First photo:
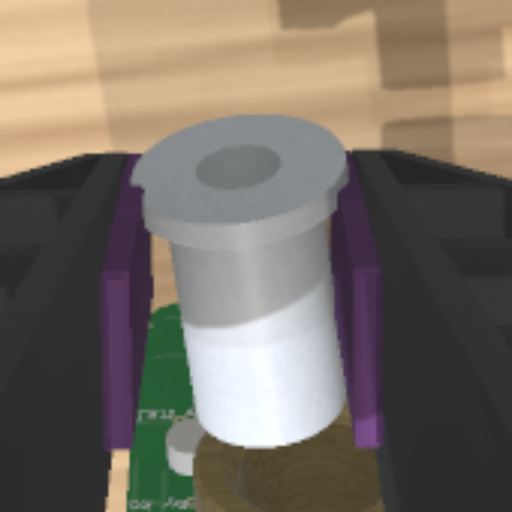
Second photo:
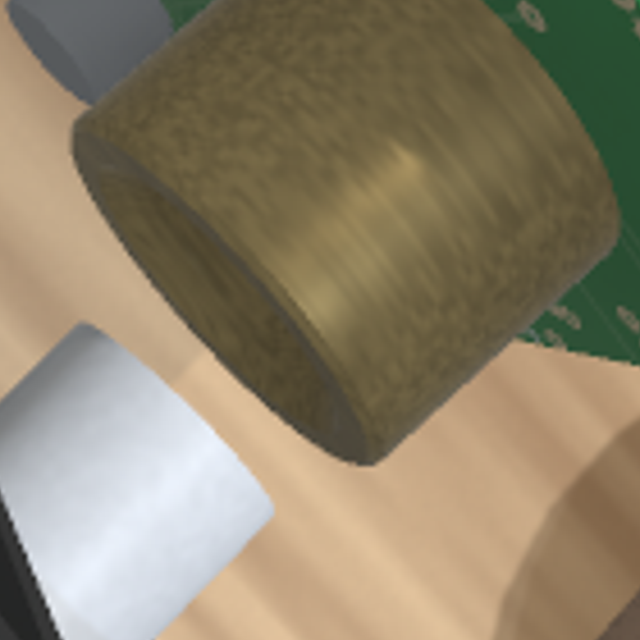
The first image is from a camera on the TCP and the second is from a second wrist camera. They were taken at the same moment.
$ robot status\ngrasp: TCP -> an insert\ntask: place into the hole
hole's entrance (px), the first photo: [315, 455]
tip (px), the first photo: [270, 399]
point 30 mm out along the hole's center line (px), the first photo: [299, 103]
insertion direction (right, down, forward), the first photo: [0.05, 0.91, 0.41]
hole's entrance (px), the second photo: [216, 300]
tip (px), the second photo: [175, 418]
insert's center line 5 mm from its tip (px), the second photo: [90, 505]
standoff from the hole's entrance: 4 mm
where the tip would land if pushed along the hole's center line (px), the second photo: [248, 353]
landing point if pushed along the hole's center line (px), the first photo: [273, 443]
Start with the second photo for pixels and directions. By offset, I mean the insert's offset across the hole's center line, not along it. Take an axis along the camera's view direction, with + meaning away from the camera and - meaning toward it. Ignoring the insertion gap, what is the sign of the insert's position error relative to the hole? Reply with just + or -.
+
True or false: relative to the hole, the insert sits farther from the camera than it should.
True
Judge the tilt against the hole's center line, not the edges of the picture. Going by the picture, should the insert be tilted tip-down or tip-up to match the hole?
tip-down
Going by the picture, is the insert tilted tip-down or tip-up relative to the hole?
tip-up
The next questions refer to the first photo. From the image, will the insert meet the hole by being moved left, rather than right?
No
